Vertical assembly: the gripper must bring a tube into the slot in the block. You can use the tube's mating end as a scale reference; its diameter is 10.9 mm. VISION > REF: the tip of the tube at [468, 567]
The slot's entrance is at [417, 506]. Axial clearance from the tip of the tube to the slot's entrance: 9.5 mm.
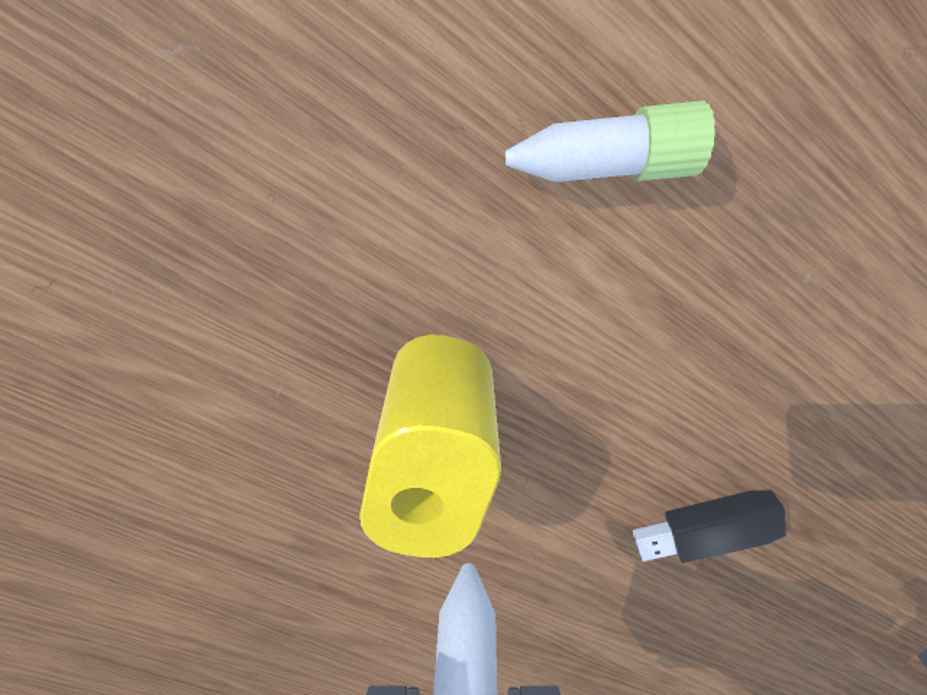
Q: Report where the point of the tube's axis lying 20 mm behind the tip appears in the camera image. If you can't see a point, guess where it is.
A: [465, 675]
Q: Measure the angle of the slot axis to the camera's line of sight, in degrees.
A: 50 degrees
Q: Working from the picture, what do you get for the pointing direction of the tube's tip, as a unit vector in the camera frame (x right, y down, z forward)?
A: [0.03, -0.58, 0.81]
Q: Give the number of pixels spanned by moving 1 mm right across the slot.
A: 4.5
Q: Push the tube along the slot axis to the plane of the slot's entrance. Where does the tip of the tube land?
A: [468, 529]
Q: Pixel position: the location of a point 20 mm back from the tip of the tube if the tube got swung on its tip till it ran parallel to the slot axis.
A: [469, 671]
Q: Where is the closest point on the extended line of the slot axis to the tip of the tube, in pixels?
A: [413, 544]
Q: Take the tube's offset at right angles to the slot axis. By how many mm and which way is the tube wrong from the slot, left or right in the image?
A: 12 mm right
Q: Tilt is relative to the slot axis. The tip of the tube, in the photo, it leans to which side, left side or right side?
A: right
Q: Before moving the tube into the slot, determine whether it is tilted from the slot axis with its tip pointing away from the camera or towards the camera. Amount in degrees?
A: Towards, 5 degrees
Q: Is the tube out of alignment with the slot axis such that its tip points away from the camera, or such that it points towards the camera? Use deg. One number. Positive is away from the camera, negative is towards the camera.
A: -5
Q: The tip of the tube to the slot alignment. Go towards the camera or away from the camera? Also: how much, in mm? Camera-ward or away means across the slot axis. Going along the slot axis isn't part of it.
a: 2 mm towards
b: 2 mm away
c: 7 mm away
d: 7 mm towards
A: d
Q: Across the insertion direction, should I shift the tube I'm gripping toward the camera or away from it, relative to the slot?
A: I should shift it toward the camera.
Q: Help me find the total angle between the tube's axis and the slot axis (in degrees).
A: 5 degrees
